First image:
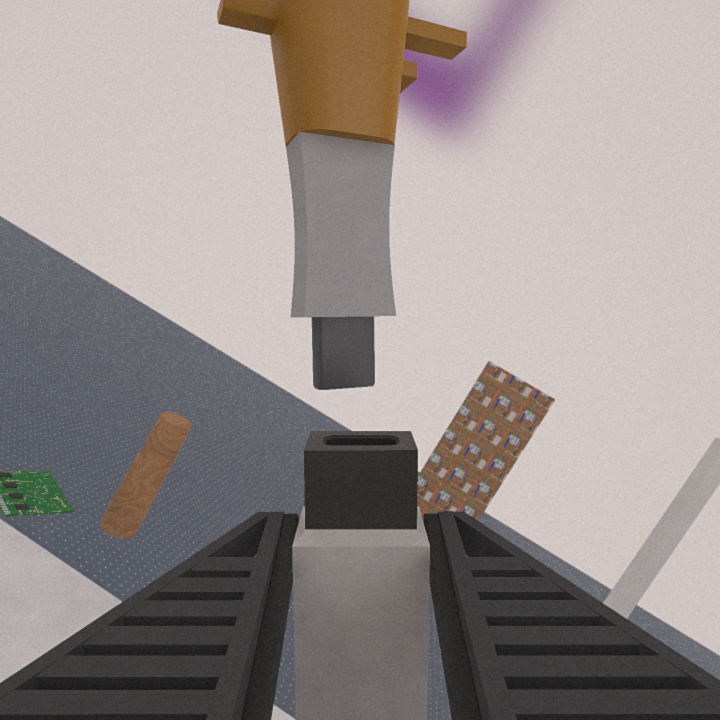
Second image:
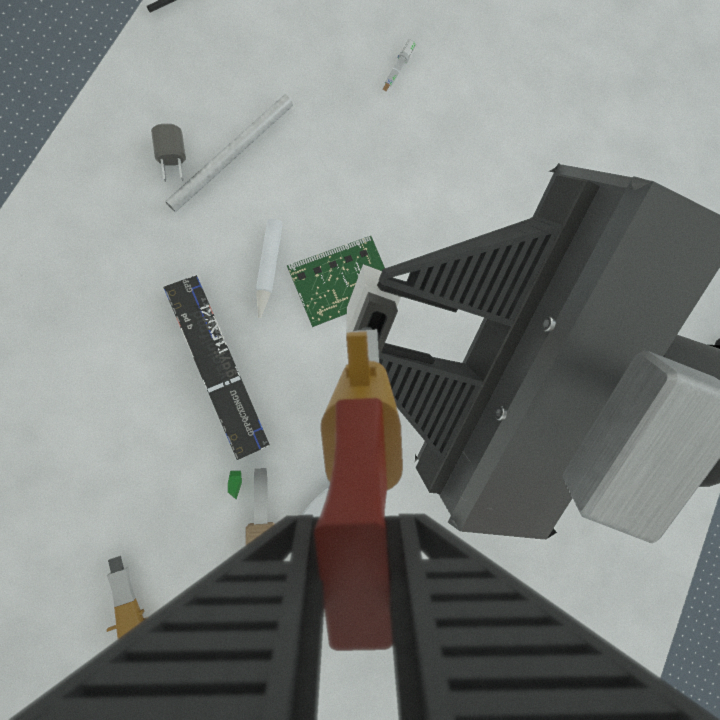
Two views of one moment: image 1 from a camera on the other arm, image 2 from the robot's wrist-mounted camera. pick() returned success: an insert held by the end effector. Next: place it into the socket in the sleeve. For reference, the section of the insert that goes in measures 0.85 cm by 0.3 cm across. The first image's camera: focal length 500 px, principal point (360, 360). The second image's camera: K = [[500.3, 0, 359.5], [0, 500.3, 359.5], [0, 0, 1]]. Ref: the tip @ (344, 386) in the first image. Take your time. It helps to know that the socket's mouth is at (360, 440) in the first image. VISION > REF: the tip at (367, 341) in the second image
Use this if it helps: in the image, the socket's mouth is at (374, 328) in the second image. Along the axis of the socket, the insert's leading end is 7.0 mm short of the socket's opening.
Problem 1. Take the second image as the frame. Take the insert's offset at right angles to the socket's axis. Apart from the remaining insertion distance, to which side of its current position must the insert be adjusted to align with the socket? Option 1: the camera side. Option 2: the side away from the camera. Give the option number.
1
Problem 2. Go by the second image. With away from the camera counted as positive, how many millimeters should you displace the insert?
-1 mm
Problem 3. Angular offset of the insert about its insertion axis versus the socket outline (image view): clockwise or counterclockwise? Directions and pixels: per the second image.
counterclockwise
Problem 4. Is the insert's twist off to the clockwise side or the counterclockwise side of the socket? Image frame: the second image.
counterclockwise
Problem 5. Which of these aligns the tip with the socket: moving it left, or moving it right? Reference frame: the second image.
right
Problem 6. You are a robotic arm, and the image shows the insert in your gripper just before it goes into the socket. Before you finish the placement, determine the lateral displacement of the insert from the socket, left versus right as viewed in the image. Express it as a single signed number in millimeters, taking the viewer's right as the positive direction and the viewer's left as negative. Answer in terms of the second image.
-3 mm
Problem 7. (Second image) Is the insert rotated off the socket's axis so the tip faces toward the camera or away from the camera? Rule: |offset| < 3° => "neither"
neither
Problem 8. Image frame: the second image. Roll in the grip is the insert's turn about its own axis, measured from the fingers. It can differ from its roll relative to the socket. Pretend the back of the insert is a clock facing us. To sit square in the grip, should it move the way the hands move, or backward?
It should move the way the hands move, 4°.
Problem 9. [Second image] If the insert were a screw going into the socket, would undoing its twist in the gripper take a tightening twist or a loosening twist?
It would take a tightening twist of 4 degrees.
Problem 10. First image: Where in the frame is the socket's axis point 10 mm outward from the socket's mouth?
(360, 367)
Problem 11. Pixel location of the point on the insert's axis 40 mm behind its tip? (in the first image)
(339, 83)
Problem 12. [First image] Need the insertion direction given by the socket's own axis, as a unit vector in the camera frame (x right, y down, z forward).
[0.00, 0.99, 0.13]
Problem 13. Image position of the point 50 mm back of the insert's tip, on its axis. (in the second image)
(363, 430)
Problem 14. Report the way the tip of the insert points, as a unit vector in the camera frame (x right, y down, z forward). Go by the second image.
[0.03, -0.37, 0.93]
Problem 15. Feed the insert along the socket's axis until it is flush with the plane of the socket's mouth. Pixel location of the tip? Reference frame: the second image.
(366, 333)
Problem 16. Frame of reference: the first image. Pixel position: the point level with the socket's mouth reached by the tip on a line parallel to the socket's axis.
(344, 436)
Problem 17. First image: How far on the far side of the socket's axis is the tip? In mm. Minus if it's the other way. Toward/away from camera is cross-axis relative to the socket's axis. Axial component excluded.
2
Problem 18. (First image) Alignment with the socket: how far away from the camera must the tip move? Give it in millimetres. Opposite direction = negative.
-2
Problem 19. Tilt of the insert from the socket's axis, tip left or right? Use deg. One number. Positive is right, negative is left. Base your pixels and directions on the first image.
1
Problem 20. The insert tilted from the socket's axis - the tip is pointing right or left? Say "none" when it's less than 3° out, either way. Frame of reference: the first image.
none
